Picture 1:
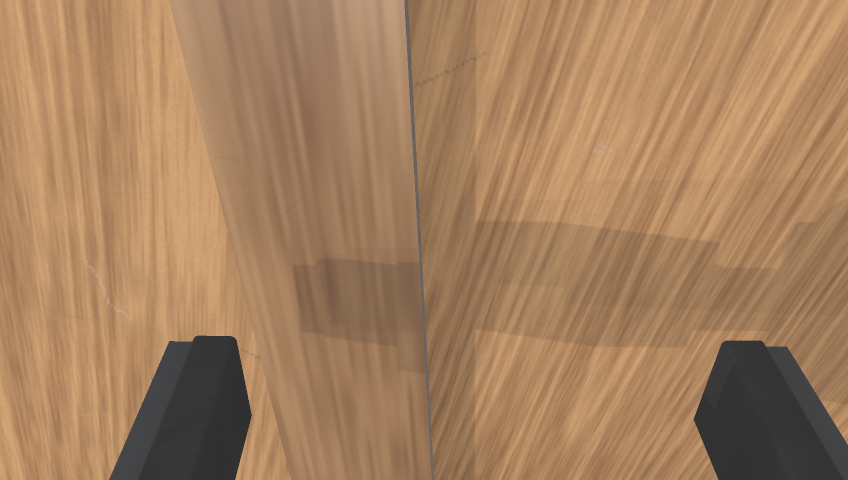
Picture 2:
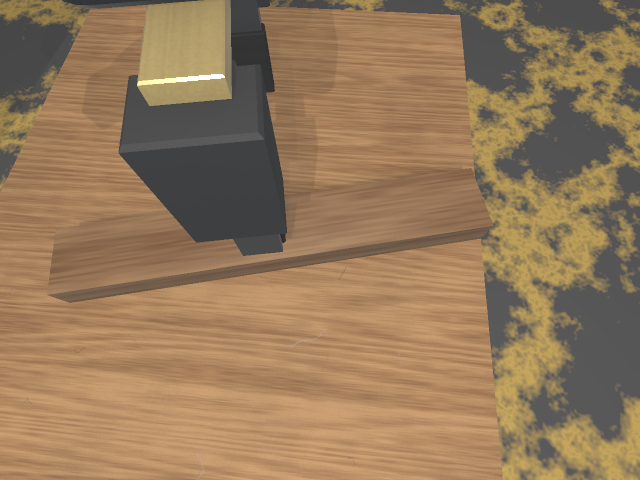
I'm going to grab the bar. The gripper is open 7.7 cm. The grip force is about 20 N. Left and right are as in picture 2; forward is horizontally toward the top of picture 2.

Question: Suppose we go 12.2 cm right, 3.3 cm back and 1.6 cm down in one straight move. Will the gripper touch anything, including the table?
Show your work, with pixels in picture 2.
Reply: Path of the gripper's tip: [258, 156] to [517, 232]
Height above the table: 4.0 cm to 2.3 cm
Nothing is in the way.
Answer: No.
